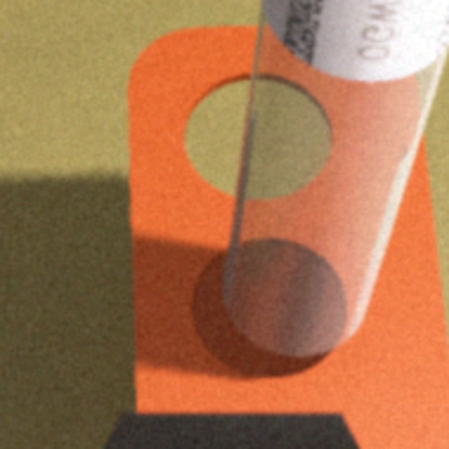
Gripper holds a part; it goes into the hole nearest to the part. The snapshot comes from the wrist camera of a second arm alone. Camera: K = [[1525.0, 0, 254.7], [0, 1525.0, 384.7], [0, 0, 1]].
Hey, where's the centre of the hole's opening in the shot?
x=269, y=306
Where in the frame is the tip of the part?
x=294, y=294
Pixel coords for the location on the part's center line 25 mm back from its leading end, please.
x=316, y=195
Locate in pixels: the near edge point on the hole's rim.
x=262, y=378
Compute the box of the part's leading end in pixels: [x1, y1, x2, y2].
[229, 239, 359, 352]
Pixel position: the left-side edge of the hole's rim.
x=191, y=298
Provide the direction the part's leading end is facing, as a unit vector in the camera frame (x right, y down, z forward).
[-0.09, 0.44, 0.89]
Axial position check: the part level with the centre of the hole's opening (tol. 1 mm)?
No
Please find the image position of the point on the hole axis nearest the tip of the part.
x=271, y=281
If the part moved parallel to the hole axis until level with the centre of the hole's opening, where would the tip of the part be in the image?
x=291, y=319
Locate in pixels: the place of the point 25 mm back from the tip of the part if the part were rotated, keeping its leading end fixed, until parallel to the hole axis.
x=305, y=204
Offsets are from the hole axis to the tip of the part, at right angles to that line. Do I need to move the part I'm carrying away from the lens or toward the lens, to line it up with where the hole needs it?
I need to move it away from the lens.
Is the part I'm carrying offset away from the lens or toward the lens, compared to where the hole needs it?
It's offset toward the lens.
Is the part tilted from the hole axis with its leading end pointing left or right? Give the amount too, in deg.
3 degrees left
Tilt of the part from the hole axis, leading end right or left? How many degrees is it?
3 degrees left
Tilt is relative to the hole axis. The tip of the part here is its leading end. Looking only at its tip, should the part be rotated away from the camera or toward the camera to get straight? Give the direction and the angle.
Away from the camera, 3°
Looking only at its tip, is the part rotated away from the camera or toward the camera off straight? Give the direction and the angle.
Toward the camera, 3°
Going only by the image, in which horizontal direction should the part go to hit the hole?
Leftward
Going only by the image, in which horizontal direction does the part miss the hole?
Rightward
